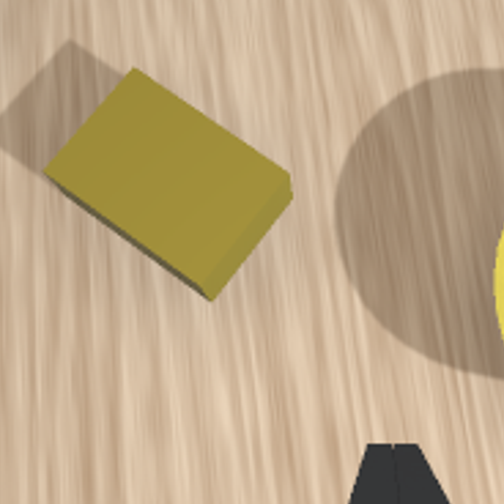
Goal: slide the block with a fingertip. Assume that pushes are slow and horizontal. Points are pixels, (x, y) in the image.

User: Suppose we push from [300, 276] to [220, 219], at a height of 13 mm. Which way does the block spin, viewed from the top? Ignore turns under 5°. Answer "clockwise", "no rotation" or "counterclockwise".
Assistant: no rotation
